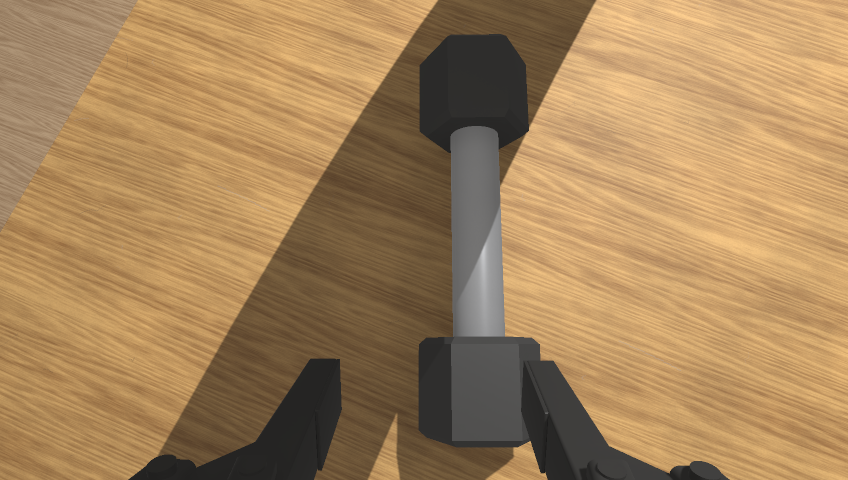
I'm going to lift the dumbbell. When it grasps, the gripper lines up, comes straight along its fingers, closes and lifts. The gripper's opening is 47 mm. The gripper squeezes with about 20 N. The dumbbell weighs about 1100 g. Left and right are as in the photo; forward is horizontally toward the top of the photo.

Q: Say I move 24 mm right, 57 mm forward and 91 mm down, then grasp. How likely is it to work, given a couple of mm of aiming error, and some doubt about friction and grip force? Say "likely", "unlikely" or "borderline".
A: borderline

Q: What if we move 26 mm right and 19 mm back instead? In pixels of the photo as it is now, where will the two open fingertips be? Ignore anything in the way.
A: (442, 461) and (630, 463)

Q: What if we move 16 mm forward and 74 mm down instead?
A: (374, 331) and (487, 332)
